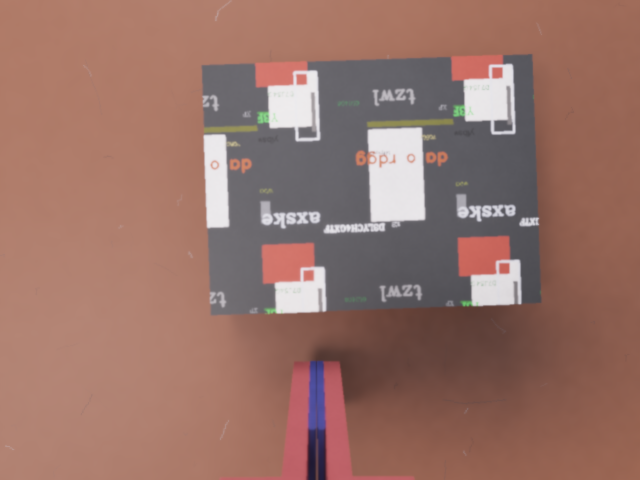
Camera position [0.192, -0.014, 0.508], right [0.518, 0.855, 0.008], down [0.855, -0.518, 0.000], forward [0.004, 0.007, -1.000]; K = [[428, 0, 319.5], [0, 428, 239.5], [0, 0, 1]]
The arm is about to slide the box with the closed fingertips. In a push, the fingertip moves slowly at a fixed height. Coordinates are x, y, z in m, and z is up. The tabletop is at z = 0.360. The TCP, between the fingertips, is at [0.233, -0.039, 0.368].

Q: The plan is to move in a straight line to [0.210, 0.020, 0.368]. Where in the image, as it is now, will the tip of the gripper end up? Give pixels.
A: [432, 236]

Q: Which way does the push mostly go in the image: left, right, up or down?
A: up

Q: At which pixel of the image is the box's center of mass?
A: [367, 189]

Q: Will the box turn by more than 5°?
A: Yes
